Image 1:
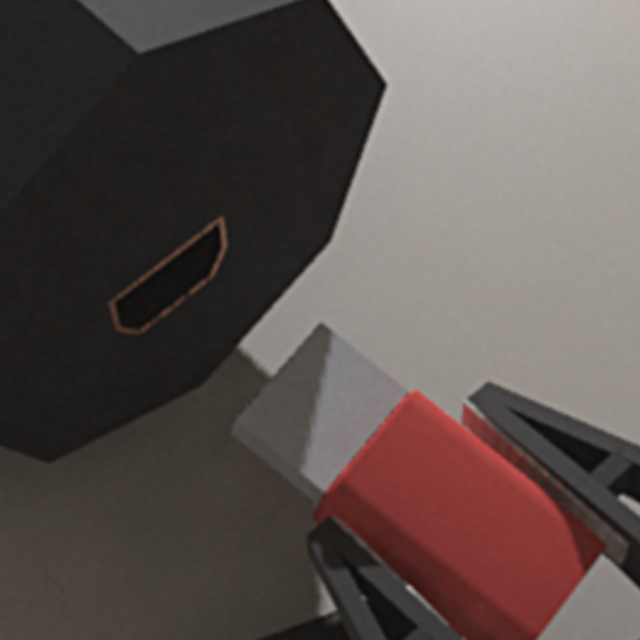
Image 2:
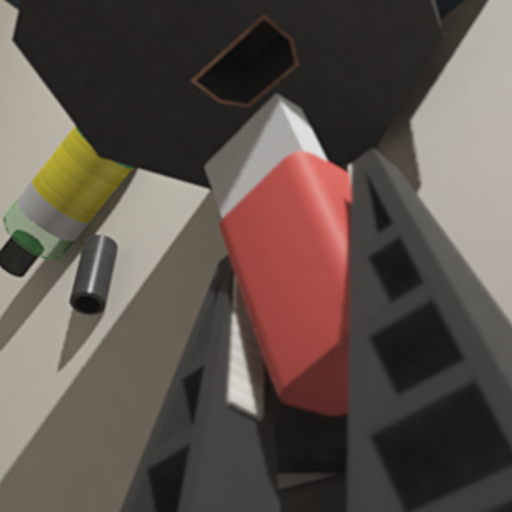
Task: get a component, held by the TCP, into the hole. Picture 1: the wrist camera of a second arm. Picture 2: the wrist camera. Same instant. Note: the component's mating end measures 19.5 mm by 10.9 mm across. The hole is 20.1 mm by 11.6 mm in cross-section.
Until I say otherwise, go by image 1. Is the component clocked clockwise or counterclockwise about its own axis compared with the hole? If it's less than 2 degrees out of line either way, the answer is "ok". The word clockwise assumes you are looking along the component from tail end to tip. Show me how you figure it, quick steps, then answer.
Across its tip, its midline runs from (230, 430) to (314, 334)
Matched to the hole, that would run from (230, 430) to (314, 334)
So it's rolled about 0°
Answer: ok
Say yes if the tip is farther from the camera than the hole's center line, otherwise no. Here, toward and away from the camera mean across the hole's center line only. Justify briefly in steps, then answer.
Image 1: tip at (273, 381), hole at (171, 282)
Image 2: tip at (260, 141), hole at (250, 67)
Let g be the gap along the axis, d the offset away from image 1's camera, and s the offset downward in image 1
s ≈ 0.3 mm
In image 1 it looks 20.4 mm out along the axis: 0.88 g + 0.47 d = 20.4
In image 2 it looks 2.5 mm across the axis (right is positive): 0.92 d - 0.38 s = 2.5
Solving: g = 21.7 mm, d = 2.8 mm
Answer: Yes
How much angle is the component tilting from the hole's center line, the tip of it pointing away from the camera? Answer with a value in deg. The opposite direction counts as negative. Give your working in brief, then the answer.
If it were straight, the component would be seen about 67° from end-on
It's seen about 84° from end-on
Its tail end leans 84 - 67 = 17° farther from the camera, so its tip points closer to the camera
Answer: -17
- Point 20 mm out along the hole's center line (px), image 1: (261, 368)
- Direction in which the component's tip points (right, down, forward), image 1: [-0.77, -0.63, 0.11]
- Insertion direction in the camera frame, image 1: [-0.66, -0.64, 0.39]
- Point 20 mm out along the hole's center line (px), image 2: (247, 129)
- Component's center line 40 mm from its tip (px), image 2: (333, 311)
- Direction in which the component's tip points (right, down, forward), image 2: [-0.30, -0.69, 0.66]
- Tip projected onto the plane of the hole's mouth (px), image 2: (262, 73)
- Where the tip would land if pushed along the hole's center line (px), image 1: (176, 289)
